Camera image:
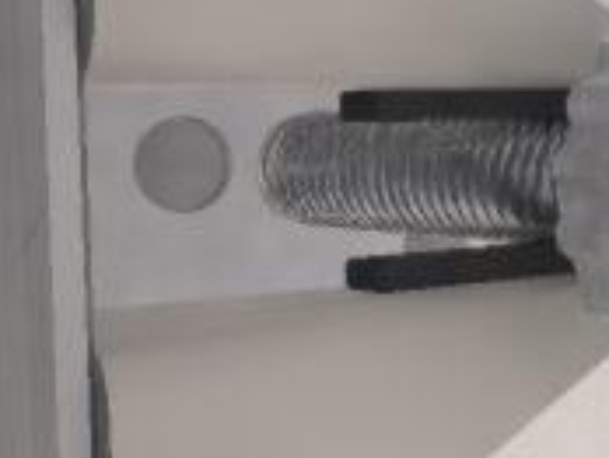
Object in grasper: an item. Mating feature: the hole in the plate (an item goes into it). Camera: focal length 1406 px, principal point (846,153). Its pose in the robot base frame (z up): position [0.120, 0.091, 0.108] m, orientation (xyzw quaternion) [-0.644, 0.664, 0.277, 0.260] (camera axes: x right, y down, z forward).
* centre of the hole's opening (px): (184,164)
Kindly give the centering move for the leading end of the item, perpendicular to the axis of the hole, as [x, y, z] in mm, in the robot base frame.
[0.1, 0.0, -3.7]
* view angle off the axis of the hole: 20.1 deg
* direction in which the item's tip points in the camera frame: [-0.76, -0.01, 0.66]
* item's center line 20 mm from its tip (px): (418,171)
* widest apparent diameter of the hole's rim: 101 px
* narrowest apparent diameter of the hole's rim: 96 px
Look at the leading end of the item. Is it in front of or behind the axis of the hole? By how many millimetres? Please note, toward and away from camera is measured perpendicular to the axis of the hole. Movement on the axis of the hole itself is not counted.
3.7 mm in front
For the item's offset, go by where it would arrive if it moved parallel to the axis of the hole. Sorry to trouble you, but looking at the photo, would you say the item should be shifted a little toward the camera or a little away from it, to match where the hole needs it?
away
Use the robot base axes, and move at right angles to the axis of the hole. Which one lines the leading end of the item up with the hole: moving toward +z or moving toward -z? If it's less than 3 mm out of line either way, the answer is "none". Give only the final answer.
-z
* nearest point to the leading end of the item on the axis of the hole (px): (344,165)
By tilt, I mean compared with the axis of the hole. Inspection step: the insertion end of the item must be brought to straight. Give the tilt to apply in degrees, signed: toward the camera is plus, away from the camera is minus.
-3.8°
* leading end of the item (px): (309,167)
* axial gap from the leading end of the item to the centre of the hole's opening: 43.8 mm
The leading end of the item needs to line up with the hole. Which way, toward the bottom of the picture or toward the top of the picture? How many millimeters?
0.3 mm up
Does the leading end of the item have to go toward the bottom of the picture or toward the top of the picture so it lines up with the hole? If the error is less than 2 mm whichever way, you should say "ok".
ok
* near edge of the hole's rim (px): (132,164)
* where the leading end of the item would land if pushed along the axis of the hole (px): (153,166)
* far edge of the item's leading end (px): (360,167)
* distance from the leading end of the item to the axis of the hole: 3.7 mm
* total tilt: 3.9 deg
